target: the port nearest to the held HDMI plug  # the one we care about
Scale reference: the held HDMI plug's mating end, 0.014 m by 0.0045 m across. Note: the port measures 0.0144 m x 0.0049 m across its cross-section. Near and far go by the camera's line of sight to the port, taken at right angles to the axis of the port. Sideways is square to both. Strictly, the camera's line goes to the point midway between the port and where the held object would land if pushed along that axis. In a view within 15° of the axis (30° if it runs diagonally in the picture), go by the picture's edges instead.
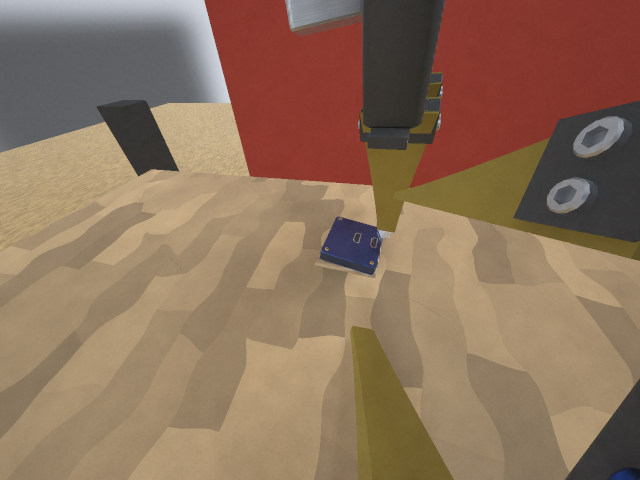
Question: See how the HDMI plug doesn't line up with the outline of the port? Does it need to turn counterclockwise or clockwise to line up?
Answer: clockwise

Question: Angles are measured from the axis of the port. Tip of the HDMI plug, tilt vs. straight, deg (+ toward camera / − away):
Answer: -11°

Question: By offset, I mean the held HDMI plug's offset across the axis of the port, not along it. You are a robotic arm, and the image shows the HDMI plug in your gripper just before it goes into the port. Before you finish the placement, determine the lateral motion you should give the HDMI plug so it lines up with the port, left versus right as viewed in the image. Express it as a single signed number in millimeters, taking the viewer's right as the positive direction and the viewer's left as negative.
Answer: -3.8 mm

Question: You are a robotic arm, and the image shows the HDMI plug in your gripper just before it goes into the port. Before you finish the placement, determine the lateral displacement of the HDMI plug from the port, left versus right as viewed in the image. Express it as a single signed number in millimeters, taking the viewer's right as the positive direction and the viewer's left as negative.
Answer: +3.8 mm
